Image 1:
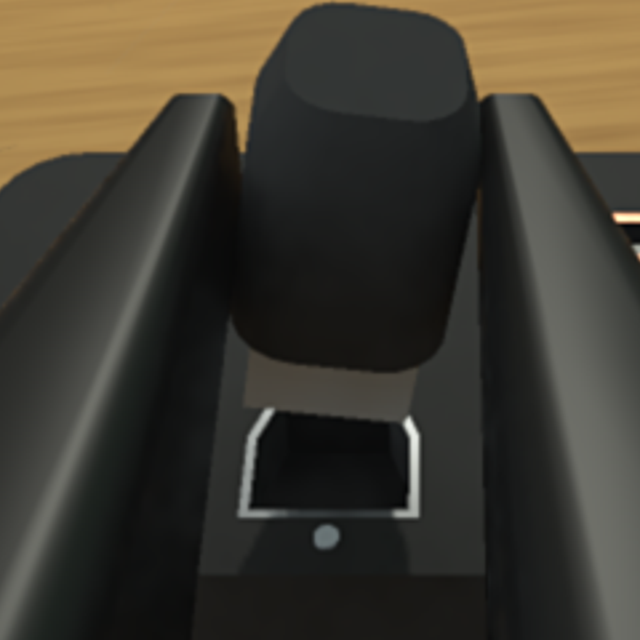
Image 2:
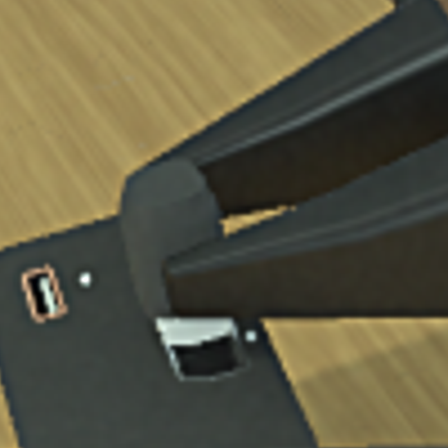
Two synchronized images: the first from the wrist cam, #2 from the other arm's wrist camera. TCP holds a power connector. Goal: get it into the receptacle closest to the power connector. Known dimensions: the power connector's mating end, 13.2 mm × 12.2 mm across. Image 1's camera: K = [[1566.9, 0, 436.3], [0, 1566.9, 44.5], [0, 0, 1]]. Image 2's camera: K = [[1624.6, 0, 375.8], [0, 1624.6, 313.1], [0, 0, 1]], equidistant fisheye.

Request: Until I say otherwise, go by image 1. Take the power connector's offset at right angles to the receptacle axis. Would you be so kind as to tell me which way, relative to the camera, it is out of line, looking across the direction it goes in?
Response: Away from the camera
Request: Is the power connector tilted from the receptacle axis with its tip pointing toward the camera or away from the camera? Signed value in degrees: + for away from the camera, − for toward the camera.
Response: 1.3
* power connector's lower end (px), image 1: (329, 359)
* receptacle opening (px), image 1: (332, 450)
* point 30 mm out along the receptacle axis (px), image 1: (316, 188)
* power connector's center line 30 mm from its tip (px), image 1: (374, 80)
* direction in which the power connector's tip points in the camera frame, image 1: [-0.15, 0.79, 0.59]
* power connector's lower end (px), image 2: (190, 322)
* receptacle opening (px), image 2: (206, 350)
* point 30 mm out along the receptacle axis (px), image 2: (187, 240)
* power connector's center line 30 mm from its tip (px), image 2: (165, 192)
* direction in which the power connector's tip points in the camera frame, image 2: [0.08, 0.77, 0.63]
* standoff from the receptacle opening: 9 mm
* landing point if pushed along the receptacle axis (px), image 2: (196, 354)
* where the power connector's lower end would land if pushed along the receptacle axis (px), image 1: (333, 431)
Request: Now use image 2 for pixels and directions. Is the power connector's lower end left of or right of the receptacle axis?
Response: left
